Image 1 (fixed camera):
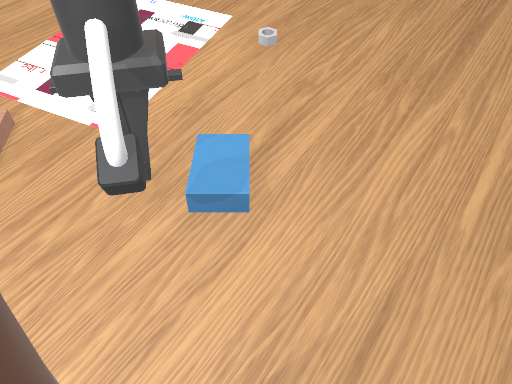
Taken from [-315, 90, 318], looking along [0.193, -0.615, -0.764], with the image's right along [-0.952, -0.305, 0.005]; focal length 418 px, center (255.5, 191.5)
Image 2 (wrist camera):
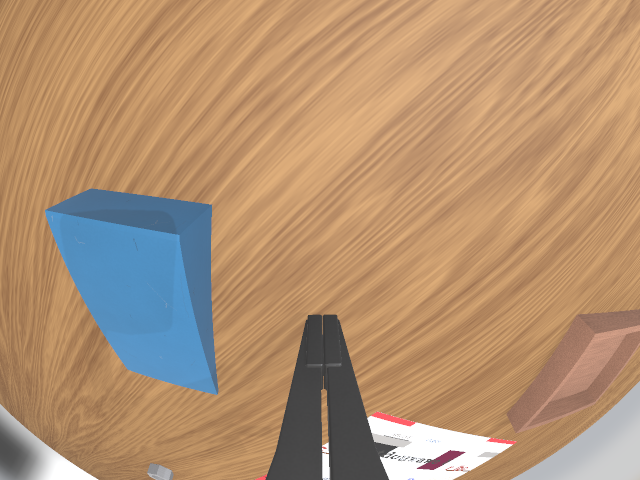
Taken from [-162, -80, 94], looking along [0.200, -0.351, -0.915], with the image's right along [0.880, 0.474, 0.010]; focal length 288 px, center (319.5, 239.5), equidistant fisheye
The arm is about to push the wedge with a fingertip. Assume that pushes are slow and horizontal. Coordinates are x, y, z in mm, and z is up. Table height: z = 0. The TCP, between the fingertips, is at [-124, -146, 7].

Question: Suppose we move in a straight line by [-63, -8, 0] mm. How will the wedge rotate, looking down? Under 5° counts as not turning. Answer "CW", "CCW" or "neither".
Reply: CCW

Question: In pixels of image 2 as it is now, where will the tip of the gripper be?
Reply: [168, 274]

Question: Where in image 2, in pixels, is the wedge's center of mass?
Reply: [141, 294]

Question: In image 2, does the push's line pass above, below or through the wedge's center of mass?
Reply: Above it

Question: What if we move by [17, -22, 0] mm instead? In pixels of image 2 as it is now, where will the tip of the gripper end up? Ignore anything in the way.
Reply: [331, 372]

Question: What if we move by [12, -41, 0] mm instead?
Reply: [304, 389]
